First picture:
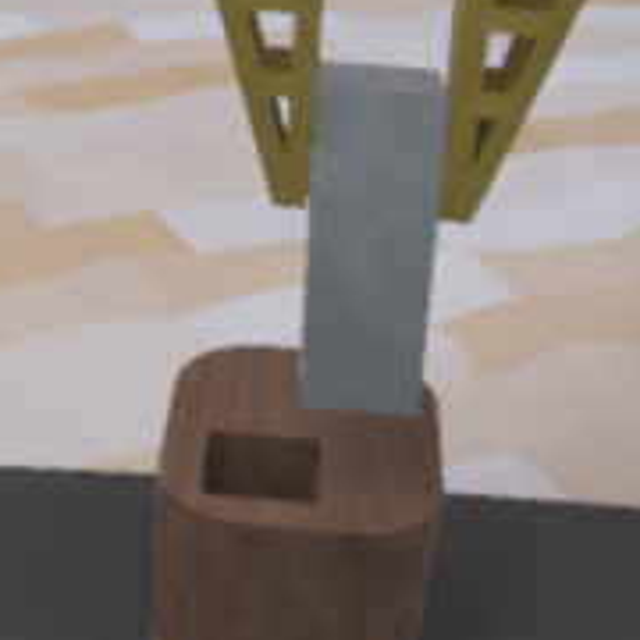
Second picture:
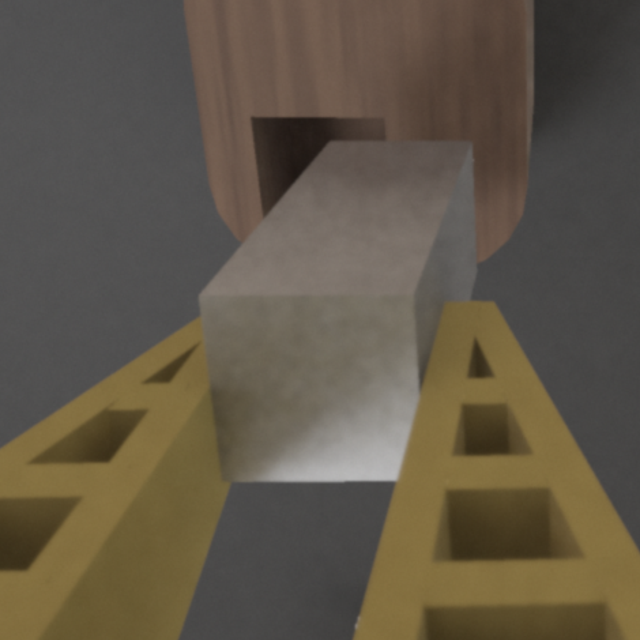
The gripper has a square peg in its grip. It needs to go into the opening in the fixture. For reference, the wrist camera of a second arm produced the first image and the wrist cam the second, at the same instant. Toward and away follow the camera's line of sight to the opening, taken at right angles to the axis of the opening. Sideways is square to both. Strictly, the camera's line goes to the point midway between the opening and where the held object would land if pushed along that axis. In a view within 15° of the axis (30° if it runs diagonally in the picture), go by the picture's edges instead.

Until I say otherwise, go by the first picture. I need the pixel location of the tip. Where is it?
[356, 386]
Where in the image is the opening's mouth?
[261, 465]
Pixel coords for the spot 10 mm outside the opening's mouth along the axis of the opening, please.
[266, 397]
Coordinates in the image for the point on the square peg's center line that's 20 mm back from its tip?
[369, 231]
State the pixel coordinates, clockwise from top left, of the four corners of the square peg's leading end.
[299, 360], [412, 368], [418, 415], [297, 406]
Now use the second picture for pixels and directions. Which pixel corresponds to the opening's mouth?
[323, 177]
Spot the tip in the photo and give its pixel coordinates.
[405, 207]
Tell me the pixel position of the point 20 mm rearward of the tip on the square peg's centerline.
[367, 284]
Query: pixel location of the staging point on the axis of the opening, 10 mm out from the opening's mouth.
[303, 217]
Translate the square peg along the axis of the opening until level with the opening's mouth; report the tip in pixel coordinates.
[418, 162]
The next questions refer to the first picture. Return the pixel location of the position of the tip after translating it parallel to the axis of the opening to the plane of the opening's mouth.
[347, 466]
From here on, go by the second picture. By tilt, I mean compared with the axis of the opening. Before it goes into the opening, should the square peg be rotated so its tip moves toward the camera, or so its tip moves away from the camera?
It should be rotated so its tip moves toward the camera.
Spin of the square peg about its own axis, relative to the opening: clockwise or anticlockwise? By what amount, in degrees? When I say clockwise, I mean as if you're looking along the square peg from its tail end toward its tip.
1° anticlockwise
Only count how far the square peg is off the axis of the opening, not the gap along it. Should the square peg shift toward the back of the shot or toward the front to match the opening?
Toward the back
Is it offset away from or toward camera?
Toward
